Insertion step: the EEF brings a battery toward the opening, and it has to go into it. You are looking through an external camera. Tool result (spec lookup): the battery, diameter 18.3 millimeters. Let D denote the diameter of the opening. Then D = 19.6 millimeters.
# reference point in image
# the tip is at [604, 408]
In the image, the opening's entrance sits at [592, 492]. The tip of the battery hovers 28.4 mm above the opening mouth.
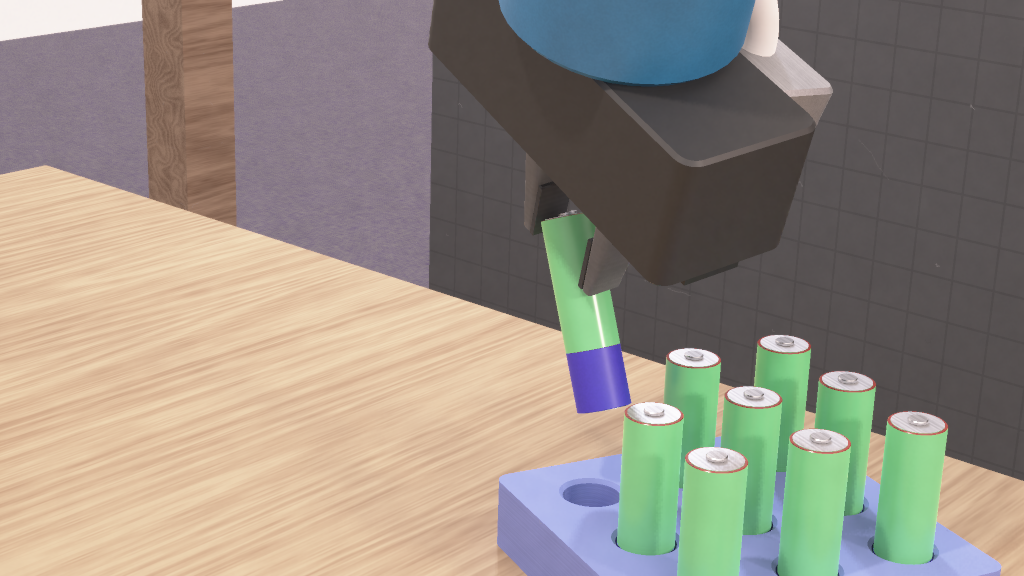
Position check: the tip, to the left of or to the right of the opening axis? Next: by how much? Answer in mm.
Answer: 3 mm right
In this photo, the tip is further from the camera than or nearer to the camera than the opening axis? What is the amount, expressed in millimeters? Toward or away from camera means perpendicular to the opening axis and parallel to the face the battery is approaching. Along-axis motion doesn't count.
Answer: 5 mm further
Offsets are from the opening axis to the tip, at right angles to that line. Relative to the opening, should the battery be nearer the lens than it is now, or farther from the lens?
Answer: Nearer
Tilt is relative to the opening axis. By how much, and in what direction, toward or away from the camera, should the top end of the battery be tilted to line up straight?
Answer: 18° toward the camera
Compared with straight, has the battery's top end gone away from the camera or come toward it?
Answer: Away
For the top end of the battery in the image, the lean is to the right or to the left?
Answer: left
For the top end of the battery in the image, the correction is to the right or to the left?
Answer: right
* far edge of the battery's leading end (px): [606, 406]
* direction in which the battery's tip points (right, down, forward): [0.19, 0.98, 0.00]
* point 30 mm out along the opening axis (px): [596, 409]
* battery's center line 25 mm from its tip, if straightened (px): [608, 337]
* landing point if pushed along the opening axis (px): [600, 486]
